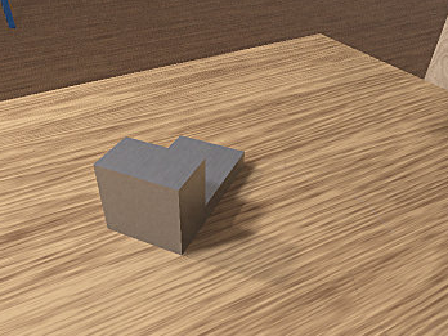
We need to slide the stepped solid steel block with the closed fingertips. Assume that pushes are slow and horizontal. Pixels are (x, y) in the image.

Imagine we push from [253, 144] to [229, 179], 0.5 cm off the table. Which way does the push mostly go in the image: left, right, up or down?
down

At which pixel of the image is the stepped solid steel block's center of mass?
[169, 186]

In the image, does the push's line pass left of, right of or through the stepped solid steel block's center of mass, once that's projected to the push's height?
Right of it

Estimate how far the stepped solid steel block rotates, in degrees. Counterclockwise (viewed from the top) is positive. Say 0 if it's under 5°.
-12
